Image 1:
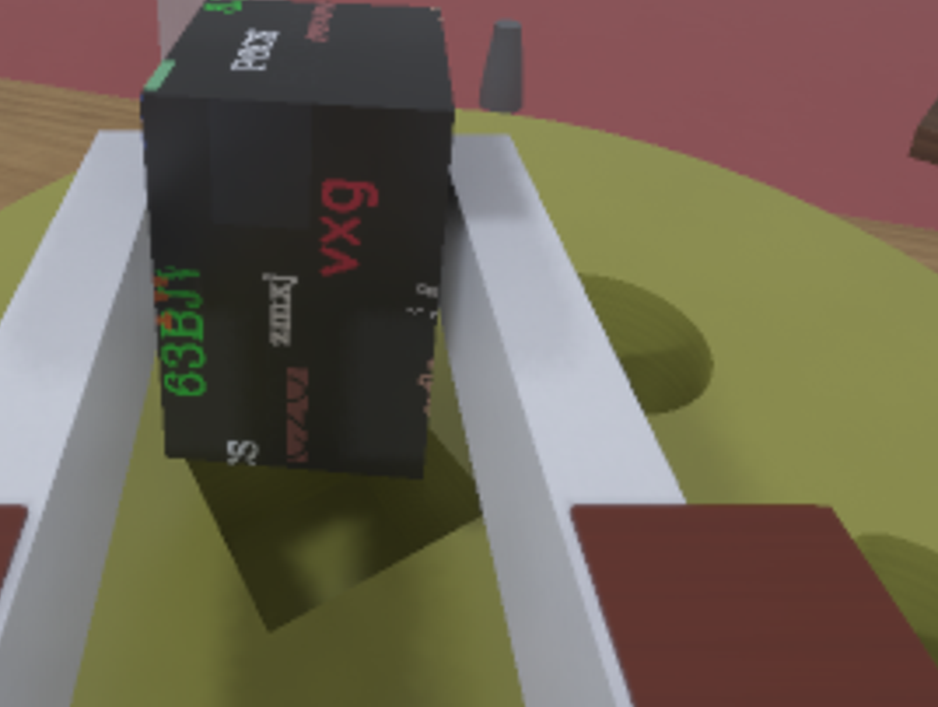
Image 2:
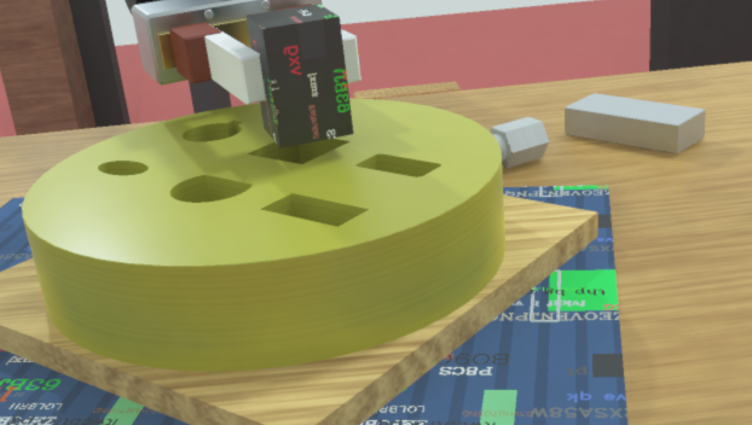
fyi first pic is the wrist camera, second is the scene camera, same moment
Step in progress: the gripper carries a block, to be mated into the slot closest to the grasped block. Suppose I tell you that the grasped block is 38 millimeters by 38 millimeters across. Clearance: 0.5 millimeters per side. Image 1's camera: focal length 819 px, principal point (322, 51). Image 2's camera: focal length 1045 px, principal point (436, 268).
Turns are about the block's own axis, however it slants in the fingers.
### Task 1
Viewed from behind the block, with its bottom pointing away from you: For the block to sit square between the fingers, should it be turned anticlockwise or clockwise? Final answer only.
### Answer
anticlockwise
